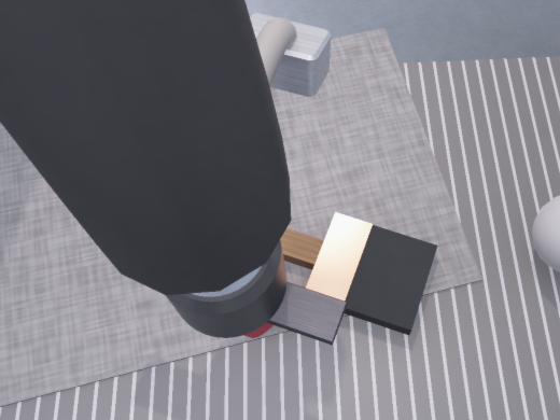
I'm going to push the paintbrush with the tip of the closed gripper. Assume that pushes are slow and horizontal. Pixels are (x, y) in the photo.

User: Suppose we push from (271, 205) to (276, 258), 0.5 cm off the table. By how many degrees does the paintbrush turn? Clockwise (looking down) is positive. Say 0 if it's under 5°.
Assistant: -21
